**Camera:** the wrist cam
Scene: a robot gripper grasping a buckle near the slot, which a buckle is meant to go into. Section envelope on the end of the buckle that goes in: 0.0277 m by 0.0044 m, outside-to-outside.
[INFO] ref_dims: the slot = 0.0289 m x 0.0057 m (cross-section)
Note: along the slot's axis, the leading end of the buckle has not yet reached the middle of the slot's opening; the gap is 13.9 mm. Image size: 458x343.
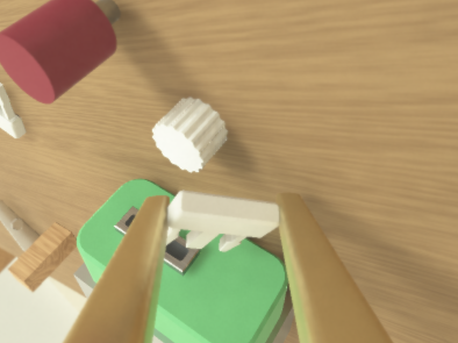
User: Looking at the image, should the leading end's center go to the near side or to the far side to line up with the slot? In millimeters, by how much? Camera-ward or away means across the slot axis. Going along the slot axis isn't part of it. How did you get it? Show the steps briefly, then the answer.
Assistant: Leading end at [193, 242], slot at [156, 236]
Gap along the axis ≈ 13.9 mm
Pushed straight in, it lands at [195, 259]
Its miss has a component of 31.4 px to the near side
Scale that way ≈ 2.4 px/mm
Offset = 31.4 / 2.4 = 13.1 mm
Final answer: far side, 13.1 mm
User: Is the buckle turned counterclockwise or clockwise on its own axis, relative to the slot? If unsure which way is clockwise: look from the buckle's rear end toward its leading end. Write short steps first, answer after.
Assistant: Across its leading end, its midline runs from [159, 238] to [226, 245]
Matched to the slot, that would run from [167, 219] to [220, 265]
So it's rolled about 35° counterclockwise
Final answer: counterclockwise
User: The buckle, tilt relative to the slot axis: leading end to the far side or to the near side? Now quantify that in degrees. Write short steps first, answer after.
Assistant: Leading end at [193, 242]
30 mm back along its center line: [220, 218]
If it were straight, that would be at [187, 196]
The difference has a component of 24.2 px to the near side
At about 2.84 px/mm, that's 24.2 / 2.84 = 8.5 mm
Its rear end leans asin(8.5 / 30) = 16° that way, so its leading end points to the far side
Final answer: far side, 16°
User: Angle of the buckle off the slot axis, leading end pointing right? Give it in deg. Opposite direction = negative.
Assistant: -16
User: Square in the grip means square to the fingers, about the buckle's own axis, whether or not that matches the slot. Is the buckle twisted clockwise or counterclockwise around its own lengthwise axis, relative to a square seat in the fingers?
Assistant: clockwise
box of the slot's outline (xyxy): [125, 214, 188, 260]
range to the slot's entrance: 19.5 cm
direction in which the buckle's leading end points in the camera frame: [-0.33, 0.49, 0.81]
